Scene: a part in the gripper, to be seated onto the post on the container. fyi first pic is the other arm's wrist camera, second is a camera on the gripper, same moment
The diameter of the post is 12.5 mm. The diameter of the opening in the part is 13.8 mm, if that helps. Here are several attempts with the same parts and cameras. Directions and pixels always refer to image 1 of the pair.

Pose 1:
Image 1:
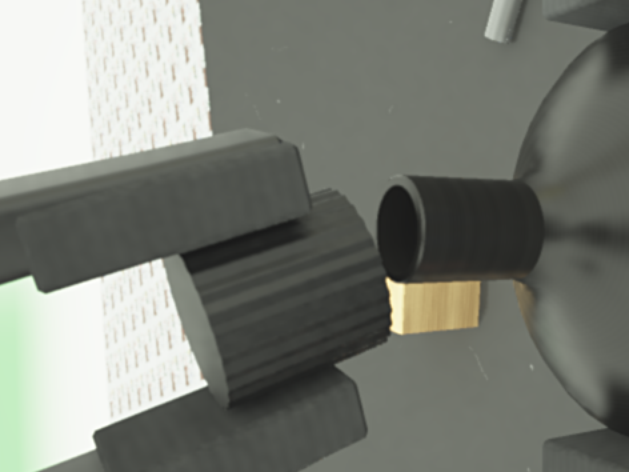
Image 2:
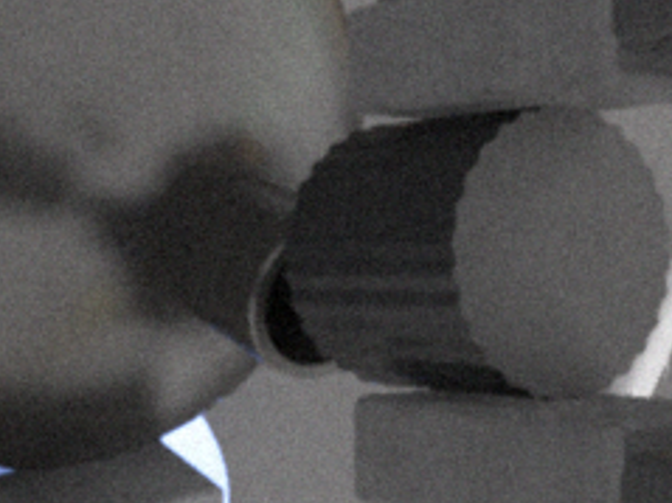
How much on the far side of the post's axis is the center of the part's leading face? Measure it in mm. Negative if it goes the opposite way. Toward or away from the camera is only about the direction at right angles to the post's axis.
+3.4
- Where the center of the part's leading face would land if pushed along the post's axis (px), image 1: [383, 266]
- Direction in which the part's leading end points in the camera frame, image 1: [0.80, -0.30, 0.51]

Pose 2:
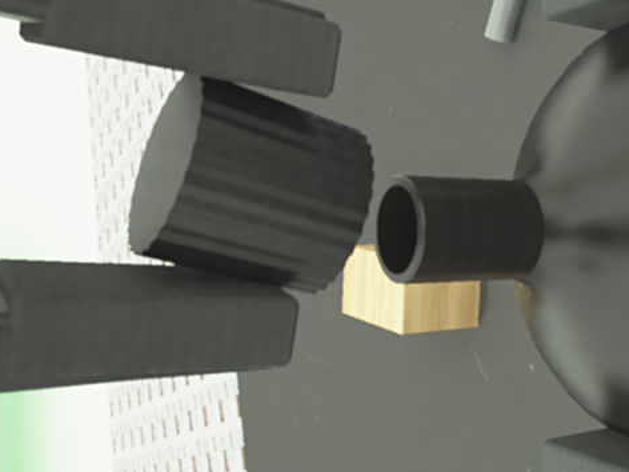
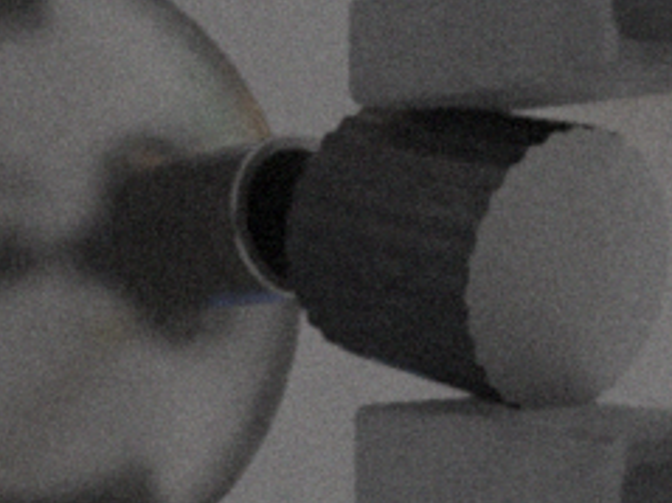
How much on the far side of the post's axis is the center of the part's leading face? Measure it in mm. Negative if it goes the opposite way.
+1.9
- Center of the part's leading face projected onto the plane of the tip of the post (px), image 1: [388, 211]
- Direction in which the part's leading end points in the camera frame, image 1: [0.76, 0.26, 0.60]

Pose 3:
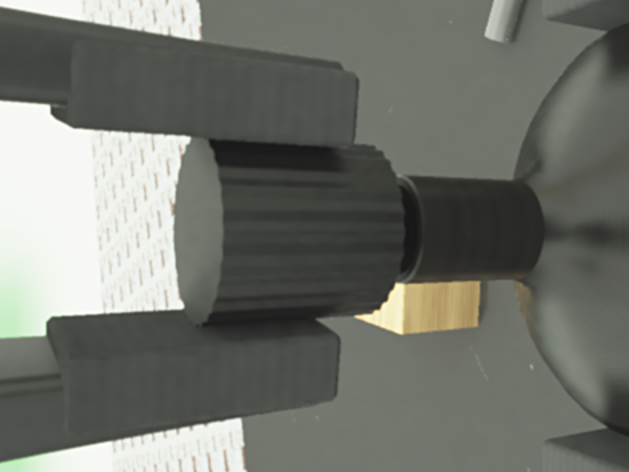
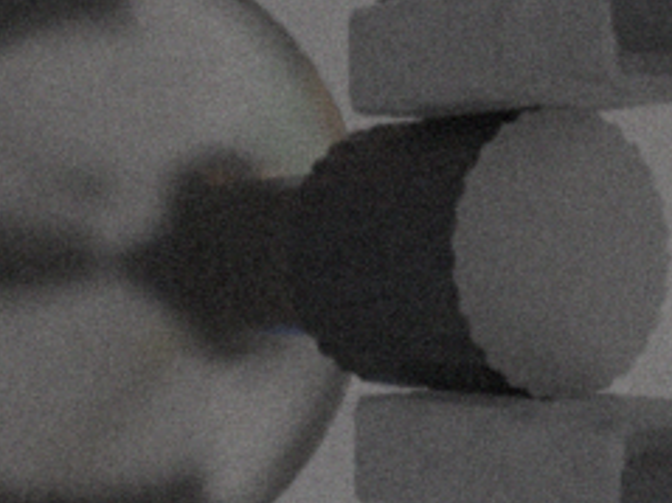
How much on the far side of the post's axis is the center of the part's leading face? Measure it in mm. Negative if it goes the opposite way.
0.0
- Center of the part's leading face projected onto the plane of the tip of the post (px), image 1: [396, 229]
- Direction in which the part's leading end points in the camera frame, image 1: [0.81, 0.00, 0.59]

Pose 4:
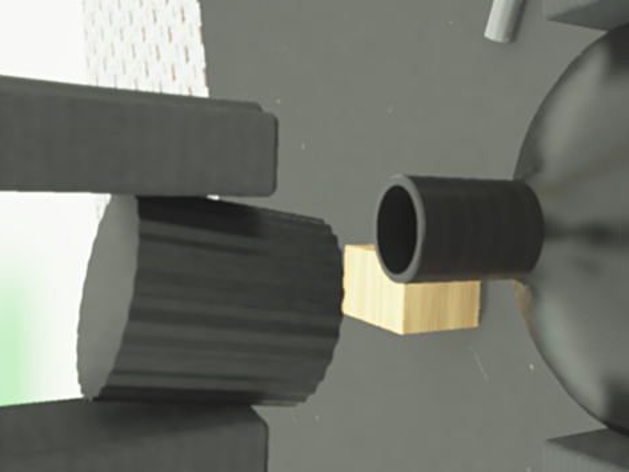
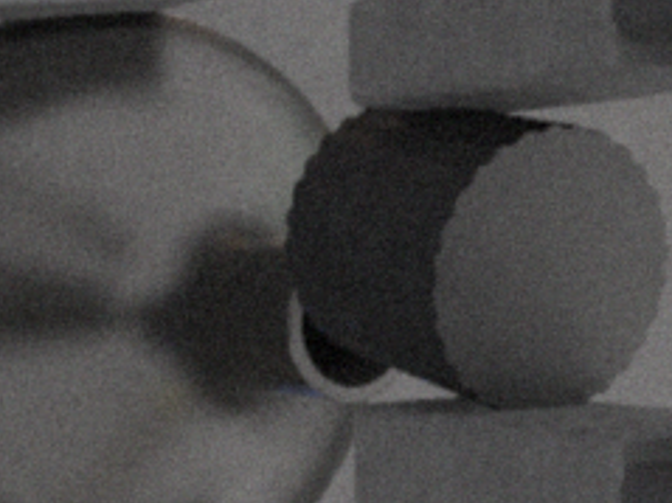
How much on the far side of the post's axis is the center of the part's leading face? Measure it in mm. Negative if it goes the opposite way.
-3.8
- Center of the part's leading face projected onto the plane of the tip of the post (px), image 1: [413, 303]
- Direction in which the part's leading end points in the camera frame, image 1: [0.77, 0.17, 0.62]

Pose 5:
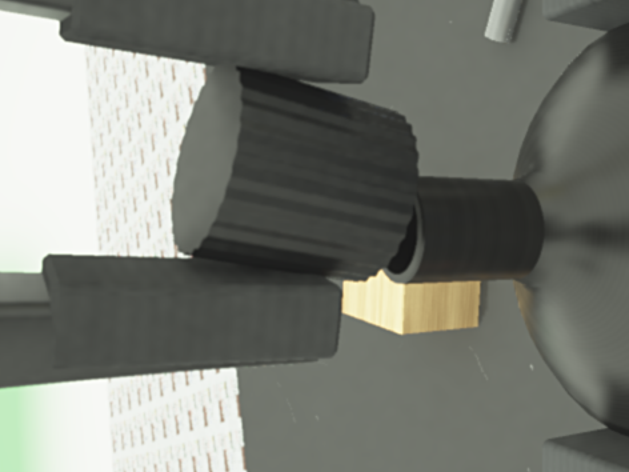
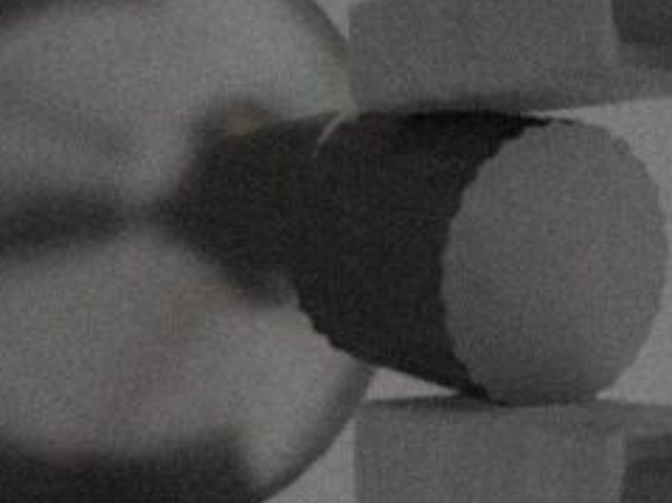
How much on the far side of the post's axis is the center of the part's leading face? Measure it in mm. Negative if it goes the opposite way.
-2.7
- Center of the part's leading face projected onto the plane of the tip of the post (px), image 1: [407, 197]
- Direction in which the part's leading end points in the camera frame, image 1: [0.77, 0.18, 0.61]
